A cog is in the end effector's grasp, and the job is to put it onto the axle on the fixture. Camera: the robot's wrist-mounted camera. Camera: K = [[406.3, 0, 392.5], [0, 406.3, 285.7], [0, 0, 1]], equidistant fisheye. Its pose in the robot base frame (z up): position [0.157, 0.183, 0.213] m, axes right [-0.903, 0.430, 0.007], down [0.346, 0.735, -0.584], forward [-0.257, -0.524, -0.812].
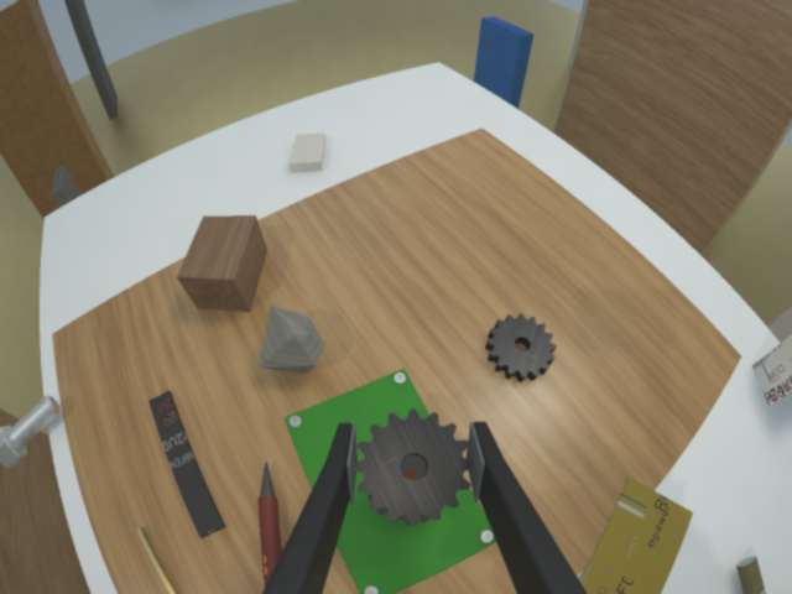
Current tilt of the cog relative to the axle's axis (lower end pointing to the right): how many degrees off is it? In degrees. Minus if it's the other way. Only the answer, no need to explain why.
0

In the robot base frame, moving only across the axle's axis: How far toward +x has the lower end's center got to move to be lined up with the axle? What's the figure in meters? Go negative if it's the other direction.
-0.0014

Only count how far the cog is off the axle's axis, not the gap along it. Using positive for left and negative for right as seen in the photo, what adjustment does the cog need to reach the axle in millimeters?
-1.0 mm

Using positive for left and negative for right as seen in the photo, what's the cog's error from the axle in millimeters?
+1.0 mm

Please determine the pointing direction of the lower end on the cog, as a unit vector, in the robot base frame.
[-0.06, -0.12, -0.99]

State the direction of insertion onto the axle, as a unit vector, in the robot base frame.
[0.00, 0.00, -1.00]

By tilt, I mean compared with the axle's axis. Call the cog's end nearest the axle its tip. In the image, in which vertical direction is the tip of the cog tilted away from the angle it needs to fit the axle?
Up

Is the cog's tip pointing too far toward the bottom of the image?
No

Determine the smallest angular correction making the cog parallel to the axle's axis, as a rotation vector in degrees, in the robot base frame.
[7, -3, 0]

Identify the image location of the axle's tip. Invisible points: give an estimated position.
[411, 478]

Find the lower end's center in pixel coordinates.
[412, 467]

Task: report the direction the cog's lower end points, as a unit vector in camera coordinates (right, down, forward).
[0.00, 0.47, 0.88]

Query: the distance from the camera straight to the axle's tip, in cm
18.9 cm

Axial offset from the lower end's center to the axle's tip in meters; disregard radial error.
Hard to tell when looking along the axis: about 0.0200 to 0.0400 m. A side view would help.

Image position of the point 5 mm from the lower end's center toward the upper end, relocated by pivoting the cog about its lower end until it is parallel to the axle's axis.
[413, 465]

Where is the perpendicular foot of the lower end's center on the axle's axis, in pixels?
[415, 464]

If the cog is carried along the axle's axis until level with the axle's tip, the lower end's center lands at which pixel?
[408, 480]
